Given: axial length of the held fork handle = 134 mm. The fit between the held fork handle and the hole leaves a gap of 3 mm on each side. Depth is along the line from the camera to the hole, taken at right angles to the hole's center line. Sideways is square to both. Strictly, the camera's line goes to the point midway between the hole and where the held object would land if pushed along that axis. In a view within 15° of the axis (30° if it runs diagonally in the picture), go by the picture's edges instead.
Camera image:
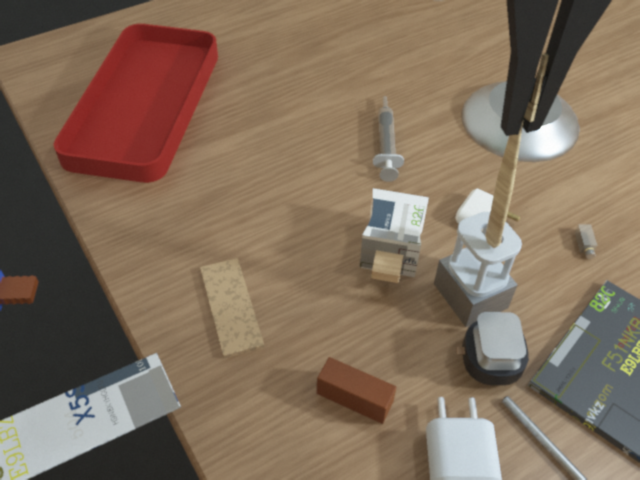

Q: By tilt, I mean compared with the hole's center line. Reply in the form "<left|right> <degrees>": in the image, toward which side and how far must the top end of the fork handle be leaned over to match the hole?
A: right 4

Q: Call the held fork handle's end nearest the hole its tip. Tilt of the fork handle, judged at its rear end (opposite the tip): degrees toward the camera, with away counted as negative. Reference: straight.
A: -7°

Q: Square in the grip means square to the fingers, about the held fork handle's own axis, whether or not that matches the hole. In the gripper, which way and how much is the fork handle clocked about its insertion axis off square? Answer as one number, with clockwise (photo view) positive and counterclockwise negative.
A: -13°

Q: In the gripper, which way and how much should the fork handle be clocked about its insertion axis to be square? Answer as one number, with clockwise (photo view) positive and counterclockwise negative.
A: 13°

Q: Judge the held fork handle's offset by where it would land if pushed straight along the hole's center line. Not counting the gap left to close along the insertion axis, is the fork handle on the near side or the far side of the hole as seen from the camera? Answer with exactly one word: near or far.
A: near

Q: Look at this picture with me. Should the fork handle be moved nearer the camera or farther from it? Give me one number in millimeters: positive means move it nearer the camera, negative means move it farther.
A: -10.0 mm
